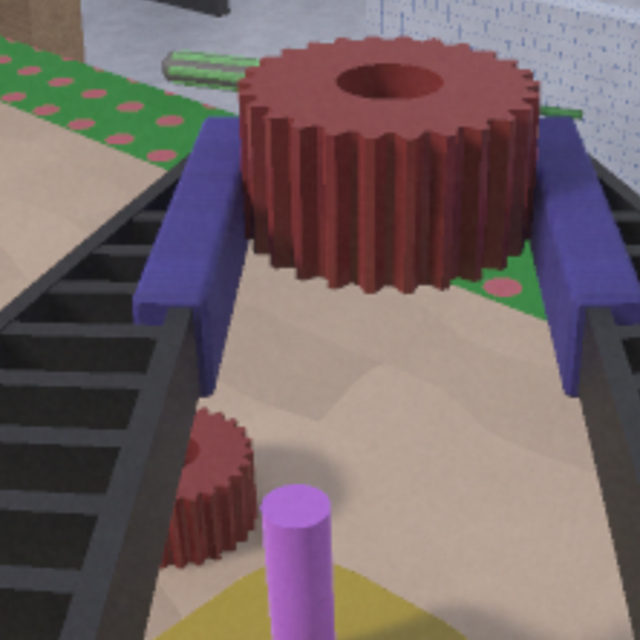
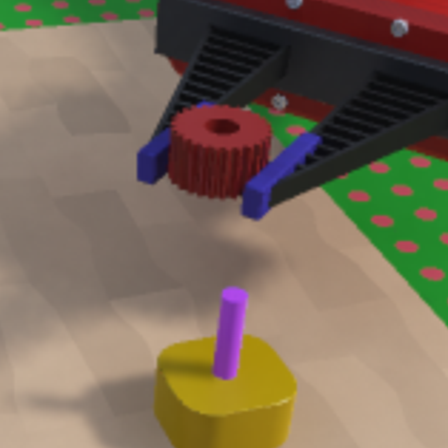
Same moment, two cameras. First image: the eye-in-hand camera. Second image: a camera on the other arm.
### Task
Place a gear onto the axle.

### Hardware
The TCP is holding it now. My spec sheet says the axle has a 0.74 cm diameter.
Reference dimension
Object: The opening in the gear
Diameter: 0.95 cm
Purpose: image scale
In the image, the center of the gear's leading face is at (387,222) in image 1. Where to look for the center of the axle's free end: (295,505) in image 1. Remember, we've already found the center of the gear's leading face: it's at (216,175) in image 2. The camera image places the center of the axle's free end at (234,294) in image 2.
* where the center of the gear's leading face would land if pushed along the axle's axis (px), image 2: (204,284)
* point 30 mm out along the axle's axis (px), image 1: (284,259)
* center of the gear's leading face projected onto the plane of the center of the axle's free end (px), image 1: (387,506)
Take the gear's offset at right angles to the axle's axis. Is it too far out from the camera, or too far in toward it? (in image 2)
Too far out from the camera, 3.9 mm.
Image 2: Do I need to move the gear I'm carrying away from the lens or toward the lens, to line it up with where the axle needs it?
I need to move it toward the lens.
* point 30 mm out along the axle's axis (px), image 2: (247,199)
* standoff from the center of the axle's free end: 33.9 mm
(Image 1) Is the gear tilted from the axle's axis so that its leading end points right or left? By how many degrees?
0°
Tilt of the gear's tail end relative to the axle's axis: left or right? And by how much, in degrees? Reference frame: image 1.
0°
